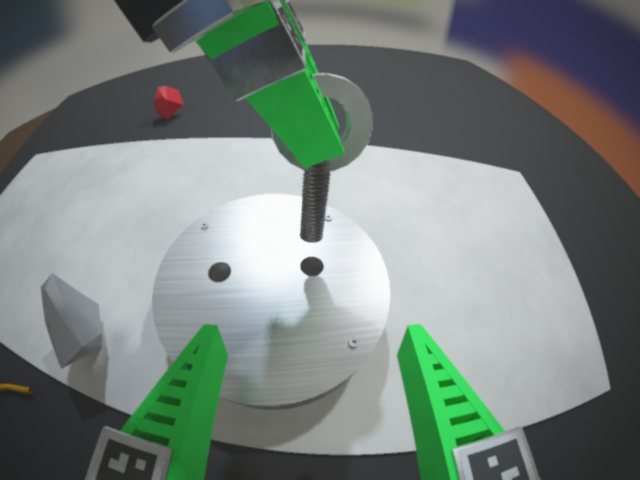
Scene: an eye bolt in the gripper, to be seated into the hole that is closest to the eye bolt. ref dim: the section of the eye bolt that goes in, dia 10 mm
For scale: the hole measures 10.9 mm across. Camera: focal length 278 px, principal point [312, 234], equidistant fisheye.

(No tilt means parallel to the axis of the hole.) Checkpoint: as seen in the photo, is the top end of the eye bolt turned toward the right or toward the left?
right
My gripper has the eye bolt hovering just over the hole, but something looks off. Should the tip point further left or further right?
Further right.
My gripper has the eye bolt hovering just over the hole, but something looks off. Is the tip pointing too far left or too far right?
Too far left.
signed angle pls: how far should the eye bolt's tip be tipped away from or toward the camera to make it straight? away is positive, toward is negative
+16.4°
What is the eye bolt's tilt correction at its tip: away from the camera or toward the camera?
The tip needs 16.4° away from the camera.
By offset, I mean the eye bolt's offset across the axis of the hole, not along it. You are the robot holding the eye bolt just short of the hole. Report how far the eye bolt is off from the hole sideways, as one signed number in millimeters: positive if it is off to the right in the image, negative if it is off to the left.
-1.1 mm
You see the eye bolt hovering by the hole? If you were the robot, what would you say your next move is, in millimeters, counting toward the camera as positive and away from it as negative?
+3.4 mm
